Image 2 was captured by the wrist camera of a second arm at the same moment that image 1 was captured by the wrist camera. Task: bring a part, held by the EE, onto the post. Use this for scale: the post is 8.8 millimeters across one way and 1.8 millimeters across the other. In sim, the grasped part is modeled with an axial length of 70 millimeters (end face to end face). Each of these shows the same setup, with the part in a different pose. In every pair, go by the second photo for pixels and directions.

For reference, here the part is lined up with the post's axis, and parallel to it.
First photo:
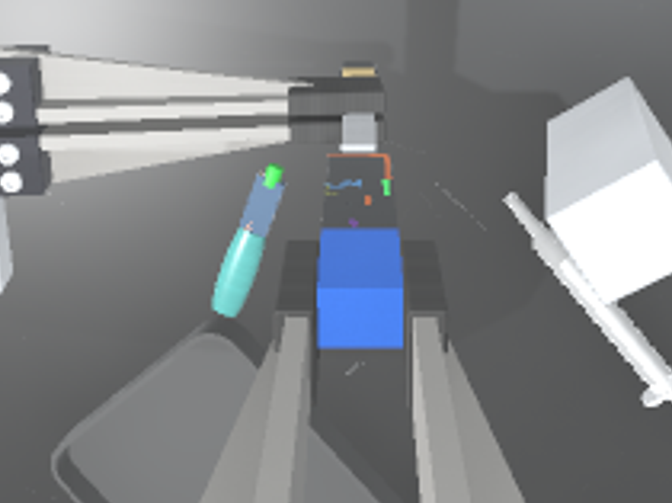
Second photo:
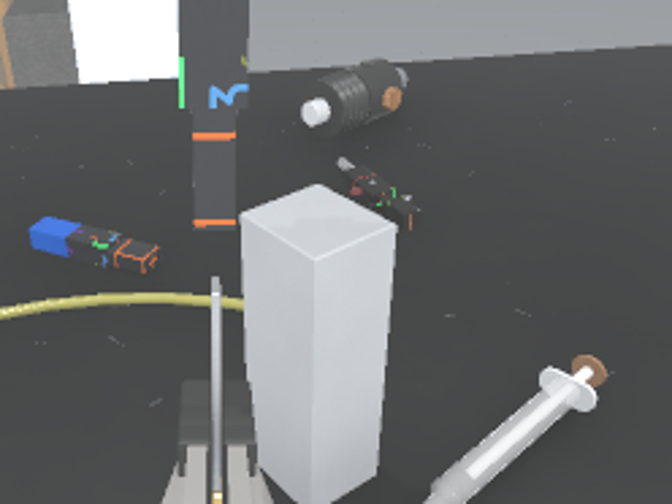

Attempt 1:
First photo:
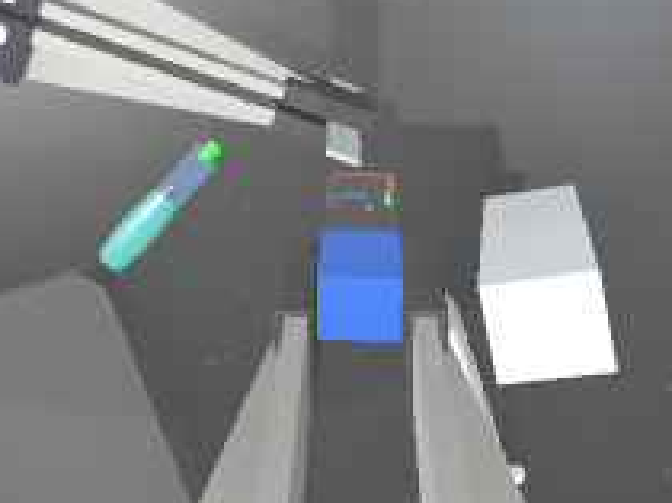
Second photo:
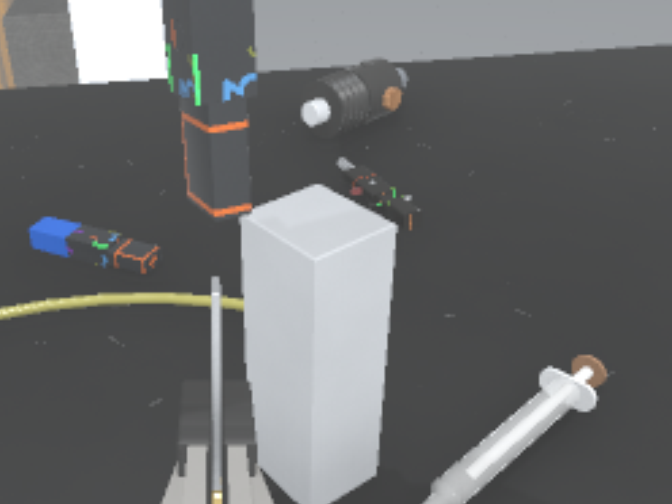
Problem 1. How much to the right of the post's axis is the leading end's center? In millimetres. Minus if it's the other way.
1
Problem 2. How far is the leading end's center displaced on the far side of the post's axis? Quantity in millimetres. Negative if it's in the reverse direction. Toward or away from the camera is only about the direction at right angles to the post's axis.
5
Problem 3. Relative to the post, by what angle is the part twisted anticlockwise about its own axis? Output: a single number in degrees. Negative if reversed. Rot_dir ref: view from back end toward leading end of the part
22.3
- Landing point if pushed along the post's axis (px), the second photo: (219, 274)
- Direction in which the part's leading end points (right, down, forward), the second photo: [0.07, 0.90, 0.42]

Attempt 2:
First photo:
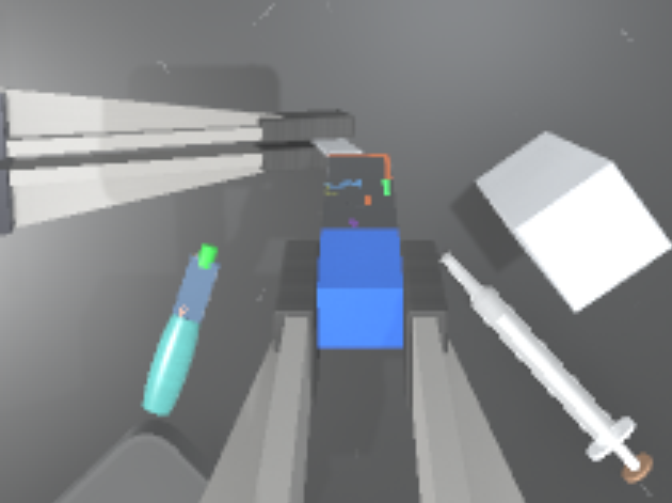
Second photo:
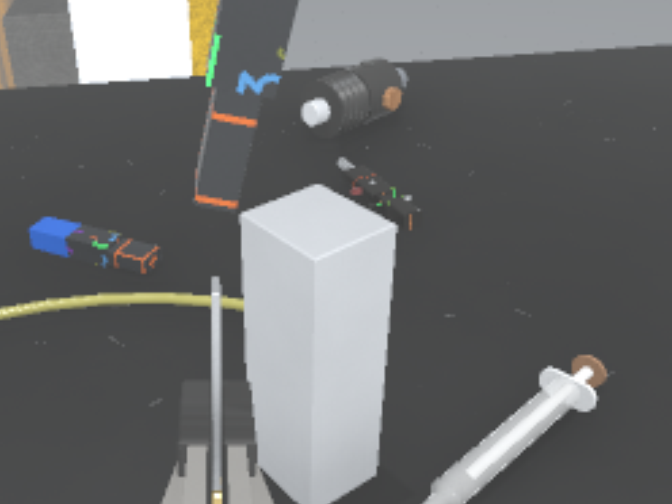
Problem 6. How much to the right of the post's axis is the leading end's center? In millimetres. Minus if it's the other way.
0
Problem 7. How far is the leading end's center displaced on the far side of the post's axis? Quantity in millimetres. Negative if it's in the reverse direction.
0
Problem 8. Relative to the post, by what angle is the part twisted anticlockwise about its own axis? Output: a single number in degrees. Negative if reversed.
0.0
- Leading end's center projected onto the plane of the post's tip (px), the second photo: (216, 284)
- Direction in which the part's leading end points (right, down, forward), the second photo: [-0.18, 0.82, 0.54]
